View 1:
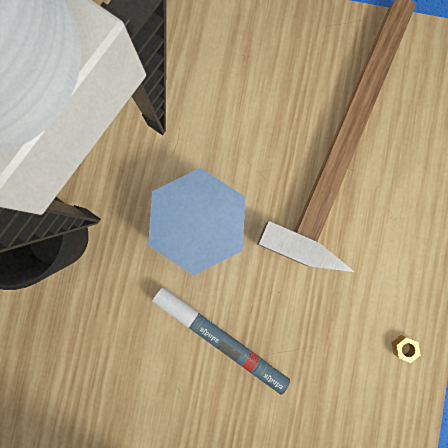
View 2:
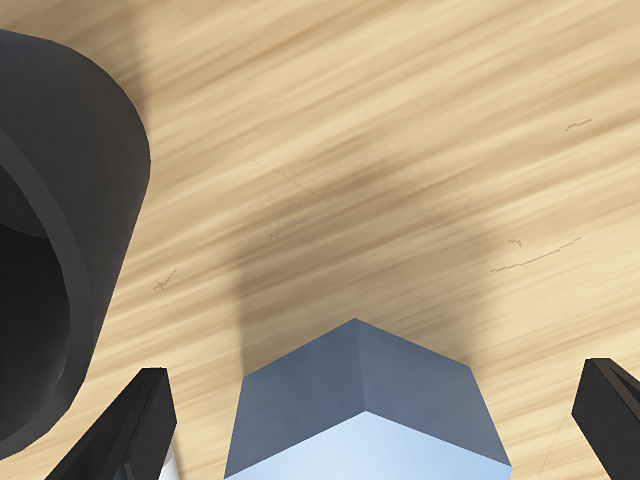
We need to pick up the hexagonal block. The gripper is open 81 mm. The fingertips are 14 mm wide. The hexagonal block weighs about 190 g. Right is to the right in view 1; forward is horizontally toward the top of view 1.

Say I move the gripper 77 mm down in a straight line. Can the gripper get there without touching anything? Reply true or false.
false
